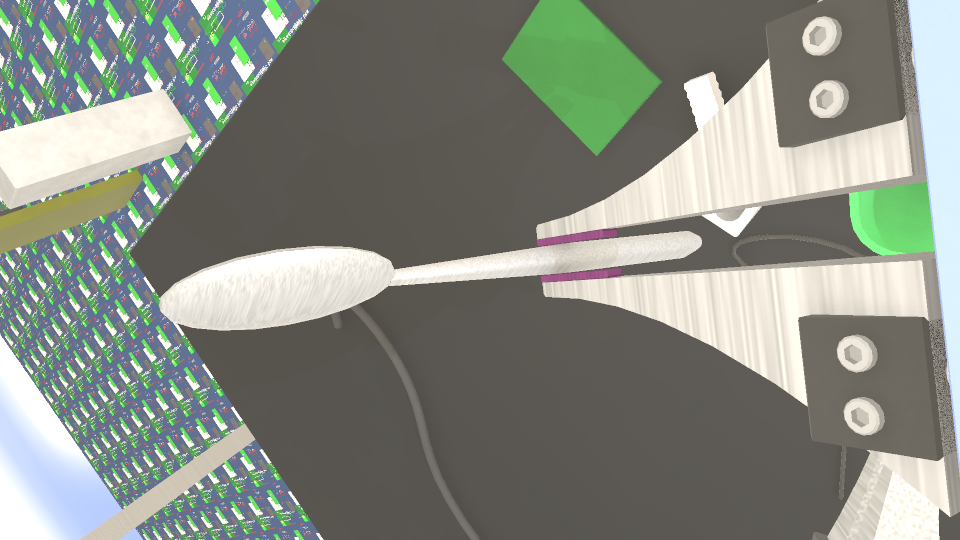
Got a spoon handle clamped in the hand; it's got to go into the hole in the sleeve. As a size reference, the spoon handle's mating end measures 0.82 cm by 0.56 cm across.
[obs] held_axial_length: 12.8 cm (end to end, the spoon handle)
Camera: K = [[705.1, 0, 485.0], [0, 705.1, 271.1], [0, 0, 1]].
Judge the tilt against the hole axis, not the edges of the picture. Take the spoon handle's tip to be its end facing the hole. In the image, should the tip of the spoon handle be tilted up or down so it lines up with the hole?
up

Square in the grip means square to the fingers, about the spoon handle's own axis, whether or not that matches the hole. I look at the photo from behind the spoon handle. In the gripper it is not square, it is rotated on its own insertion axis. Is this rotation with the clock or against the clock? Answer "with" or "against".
against

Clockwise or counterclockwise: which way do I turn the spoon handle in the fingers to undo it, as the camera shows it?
clockwise

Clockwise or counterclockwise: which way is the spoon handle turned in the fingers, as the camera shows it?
counterclockwise

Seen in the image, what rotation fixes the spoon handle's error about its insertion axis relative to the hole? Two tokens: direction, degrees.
anticlockwise 14.8

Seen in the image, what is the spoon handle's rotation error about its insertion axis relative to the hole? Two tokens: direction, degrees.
clockwise 14.8

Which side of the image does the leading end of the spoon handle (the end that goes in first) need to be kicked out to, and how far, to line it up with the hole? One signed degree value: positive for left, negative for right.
24.3°

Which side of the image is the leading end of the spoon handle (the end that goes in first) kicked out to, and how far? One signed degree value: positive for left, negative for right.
-24.3°
